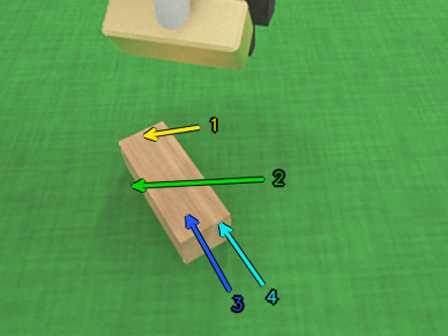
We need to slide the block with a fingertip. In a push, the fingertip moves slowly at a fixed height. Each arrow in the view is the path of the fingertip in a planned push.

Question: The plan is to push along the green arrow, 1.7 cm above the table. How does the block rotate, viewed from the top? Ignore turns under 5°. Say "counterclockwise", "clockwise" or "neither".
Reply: clockwise
